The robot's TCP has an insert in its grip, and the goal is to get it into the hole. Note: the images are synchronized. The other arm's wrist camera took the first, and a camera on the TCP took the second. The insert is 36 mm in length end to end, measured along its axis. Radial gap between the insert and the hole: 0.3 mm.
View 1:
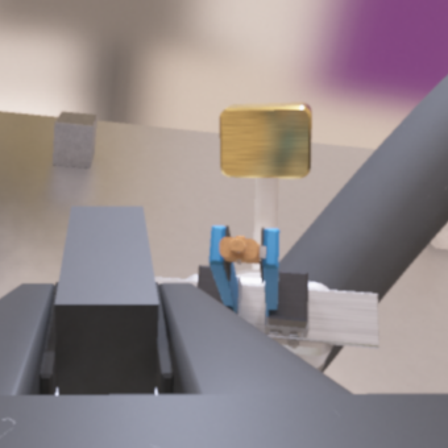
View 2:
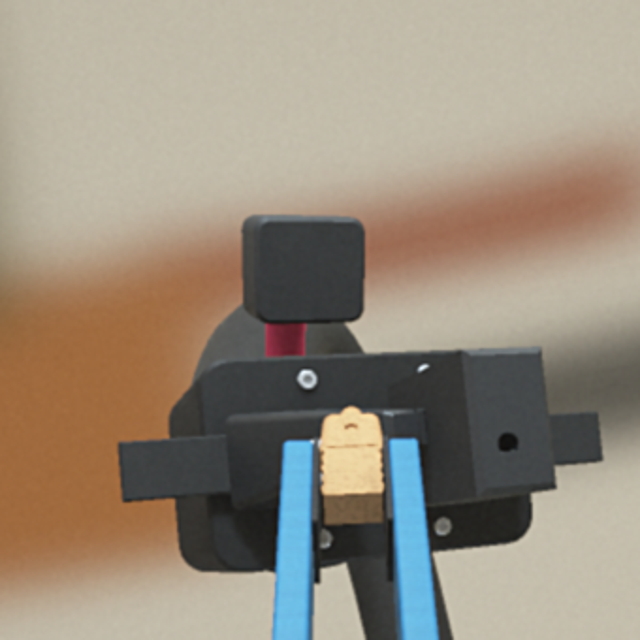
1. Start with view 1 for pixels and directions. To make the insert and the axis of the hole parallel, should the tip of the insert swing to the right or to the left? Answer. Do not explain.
right
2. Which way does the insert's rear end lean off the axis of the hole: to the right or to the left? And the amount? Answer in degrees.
9° right
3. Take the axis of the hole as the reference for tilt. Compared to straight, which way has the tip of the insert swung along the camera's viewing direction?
Toward the camera
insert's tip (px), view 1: (236, 246)
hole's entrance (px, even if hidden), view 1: (113, 273)
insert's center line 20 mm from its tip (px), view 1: (241, 251)
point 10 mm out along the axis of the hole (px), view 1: (112, 255)
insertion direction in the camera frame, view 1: [0.02, 0.33, -0.94]
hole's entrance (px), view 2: (508, 444)
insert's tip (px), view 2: (351, 417)
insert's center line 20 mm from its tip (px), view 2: (352, 463)
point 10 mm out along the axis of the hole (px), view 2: (532, 437)
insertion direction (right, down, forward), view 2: [-0.34, 0.10, 0.93]
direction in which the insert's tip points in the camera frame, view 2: [-0.06, -0.41, 0.91]
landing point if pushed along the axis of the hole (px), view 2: (348, 418)
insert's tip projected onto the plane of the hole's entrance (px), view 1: (238, 249)
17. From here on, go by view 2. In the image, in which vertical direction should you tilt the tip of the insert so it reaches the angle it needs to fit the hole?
Down
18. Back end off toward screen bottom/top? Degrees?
Toward screen bottom, 23°
